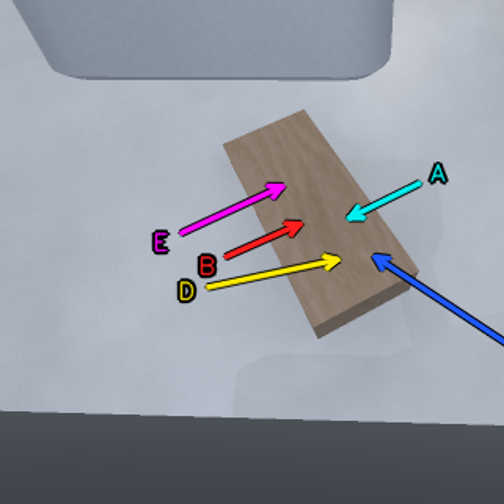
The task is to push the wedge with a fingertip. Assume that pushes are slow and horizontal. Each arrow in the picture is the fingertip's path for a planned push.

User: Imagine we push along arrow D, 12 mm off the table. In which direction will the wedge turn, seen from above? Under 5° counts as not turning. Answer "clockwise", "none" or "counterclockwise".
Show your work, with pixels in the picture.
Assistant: The push goes from (208, 287) to (337, 259).
In the picture, it goes mostly right.
The center of mass is at (323, 231).
The push's line passes below the center of mass.
Pushing right, below the center of mass, turns it counterclockwise.
Answer: counterclockwise
